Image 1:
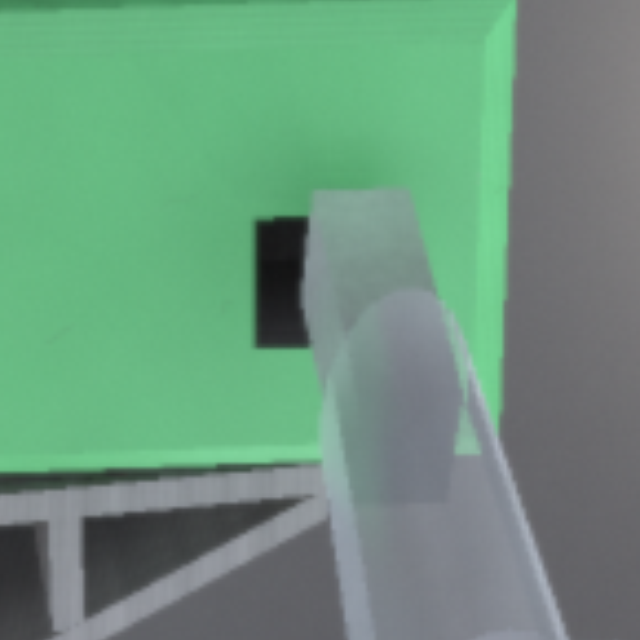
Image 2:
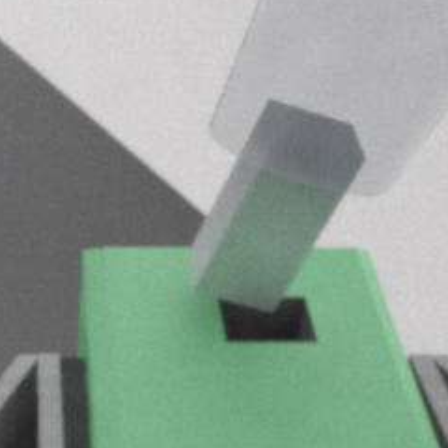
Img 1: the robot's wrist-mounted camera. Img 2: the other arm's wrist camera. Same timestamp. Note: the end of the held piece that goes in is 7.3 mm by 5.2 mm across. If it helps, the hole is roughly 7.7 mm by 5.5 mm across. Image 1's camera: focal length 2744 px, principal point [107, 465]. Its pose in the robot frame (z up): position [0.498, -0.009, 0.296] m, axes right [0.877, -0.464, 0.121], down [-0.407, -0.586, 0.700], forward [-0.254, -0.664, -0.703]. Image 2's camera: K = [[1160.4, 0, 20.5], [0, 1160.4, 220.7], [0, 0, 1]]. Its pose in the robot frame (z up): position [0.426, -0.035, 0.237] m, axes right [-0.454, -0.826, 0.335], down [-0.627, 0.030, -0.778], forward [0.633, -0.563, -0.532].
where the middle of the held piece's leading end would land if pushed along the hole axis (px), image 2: [226, 299]
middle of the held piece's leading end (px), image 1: [353, 240]
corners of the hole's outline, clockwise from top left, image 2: [217, 296], [305, 296], [317, 342], [225, 342]
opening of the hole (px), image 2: [266, 318]
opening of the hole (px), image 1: [305, 282]
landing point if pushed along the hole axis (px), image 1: [349, 228]

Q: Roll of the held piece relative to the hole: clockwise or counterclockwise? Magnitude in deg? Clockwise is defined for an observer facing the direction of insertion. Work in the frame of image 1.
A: clockwise, 2°

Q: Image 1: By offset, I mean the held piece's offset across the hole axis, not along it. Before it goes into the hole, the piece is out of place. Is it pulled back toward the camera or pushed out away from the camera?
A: Pulled back

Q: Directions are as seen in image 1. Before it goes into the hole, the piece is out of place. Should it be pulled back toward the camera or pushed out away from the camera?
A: Pushed out
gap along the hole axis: 2 mm
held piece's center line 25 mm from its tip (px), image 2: [369, 34]

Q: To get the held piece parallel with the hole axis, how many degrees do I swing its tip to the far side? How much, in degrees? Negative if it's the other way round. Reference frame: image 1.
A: 18
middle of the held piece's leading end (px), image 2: [229, 283]

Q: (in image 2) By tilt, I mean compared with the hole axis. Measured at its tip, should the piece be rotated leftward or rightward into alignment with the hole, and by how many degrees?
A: Rightward, 17°

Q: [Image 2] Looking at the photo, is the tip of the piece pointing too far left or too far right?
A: It's pointing too far left.
